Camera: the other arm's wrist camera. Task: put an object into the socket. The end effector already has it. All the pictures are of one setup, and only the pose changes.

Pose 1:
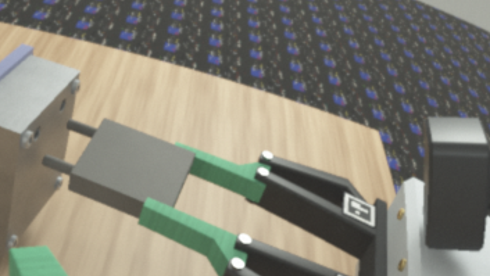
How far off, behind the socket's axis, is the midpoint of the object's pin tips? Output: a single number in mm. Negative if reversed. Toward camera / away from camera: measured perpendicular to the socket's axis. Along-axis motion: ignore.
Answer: +13.5

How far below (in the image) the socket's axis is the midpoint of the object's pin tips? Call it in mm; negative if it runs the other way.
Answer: +7.9

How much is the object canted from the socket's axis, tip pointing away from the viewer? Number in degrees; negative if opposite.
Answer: -1

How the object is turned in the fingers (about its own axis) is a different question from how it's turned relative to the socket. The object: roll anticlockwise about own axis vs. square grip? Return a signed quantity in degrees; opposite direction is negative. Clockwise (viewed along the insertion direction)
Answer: +9

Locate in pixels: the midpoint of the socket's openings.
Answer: (50, 119)

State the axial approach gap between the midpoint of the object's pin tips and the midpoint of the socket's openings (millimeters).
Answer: 1.8

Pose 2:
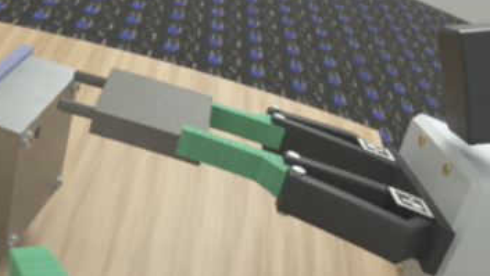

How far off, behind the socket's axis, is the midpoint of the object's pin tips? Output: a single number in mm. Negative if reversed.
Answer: -8.4

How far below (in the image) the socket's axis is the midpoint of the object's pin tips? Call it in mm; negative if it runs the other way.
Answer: -13.7

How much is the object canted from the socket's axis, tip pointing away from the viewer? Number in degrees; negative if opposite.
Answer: -8

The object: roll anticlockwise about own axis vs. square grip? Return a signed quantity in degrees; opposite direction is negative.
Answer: +13

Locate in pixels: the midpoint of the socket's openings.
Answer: (50, 119)

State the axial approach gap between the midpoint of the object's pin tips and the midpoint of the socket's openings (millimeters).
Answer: 4.6

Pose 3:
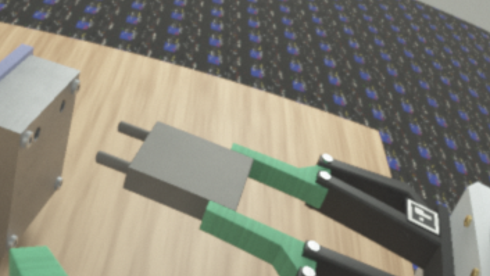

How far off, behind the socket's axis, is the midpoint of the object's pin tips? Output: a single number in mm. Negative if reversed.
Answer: +0.2

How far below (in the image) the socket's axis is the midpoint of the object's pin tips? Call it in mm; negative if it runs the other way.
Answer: 0.0

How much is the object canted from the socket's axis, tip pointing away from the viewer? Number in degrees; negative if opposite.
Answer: 0

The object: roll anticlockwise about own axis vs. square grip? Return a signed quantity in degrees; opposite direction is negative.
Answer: 0

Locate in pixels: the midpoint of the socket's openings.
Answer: (50, 119)

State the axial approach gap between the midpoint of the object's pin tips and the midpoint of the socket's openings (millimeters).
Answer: 25.4

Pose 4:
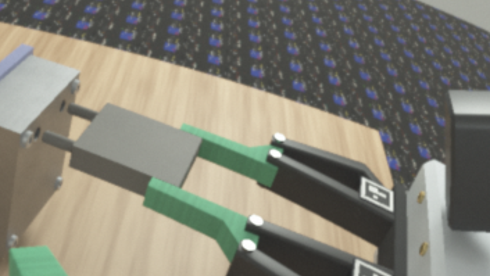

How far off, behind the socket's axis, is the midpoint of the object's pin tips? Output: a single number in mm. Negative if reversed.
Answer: 0.0

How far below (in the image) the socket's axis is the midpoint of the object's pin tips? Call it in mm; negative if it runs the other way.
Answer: 0.0

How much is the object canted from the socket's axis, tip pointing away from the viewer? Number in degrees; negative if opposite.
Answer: 0

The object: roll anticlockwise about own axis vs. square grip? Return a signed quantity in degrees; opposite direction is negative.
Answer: 0

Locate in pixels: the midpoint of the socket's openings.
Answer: (50, 119)

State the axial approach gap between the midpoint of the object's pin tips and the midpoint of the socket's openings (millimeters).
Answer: 2.8

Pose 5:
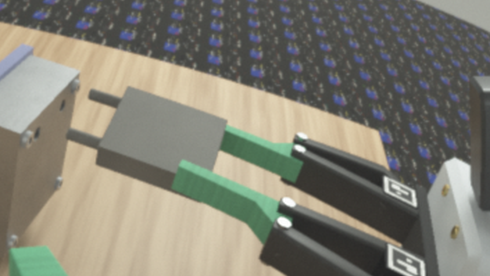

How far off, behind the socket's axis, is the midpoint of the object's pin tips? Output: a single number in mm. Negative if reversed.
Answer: -4.6

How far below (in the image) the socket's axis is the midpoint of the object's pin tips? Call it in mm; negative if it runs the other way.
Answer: -6.3

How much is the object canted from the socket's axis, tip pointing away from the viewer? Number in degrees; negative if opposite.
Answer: -3

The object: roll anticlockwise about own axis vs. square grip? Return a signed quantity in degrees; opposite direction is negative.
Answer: +17

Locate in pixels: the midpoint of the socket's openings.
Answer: (50, 119)

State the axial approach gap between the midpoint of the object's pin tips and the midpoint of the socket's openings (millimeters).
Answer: 11.4

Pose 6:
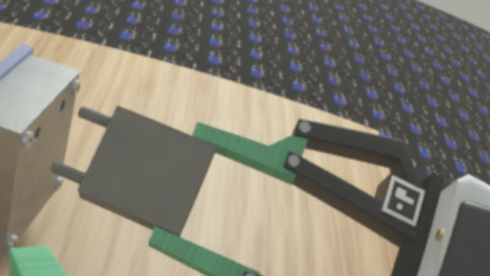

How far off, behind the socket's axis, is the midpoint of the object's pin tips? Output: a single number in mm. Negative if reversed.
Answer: -2.5

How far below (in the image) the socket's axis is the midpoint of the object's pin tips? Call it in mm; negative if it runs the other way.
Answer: +5.1

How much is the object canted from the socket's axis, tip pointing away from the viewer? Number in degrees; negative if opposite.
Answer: -1

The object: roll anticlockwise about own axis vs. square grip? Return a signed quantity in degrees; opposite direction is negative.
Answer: -2

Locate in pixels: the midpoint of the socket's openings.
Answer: (50, 119)

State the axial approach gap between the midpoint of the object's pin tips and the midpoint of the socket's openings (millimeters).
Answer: 9.6

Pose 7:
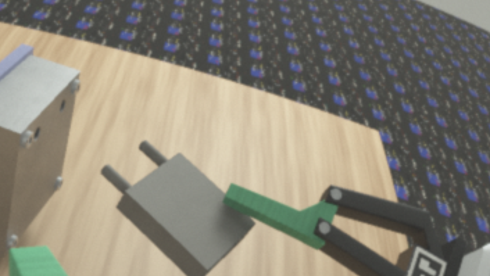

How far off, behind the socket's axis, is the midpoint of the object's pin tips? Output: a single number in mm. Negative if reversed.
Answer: +4.1

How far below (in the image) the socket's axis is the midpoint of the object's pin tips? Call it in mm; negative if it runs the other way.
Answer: +3.6

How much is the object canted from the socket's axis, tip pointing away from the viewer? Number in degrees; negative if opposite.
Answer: +7

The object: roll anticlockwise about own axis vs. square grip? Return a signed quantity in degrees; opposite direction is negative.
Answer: -31

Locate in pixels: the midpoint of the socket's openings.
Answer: (50, 119)

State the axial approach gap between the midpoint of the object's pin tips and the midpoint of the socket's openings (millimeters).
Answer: 32.7

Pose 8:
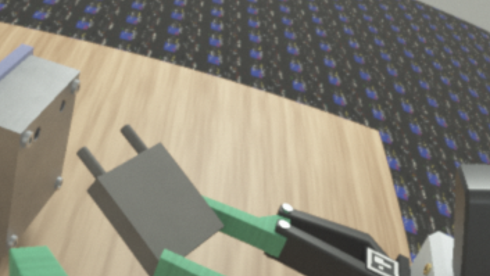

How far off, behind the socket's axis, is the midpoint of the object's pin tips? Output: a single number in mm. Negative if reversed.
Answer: -0.1

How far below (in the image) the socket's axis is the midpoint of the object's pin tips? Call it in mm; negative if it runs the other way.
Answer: -0.2

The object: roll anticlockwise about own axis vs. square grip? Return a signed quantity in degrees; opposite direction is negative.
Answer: +17

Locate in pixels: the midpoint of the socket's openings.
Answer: (50, 119)

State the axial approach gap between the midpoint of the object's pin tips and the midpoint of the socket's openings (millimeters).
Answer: 23.1
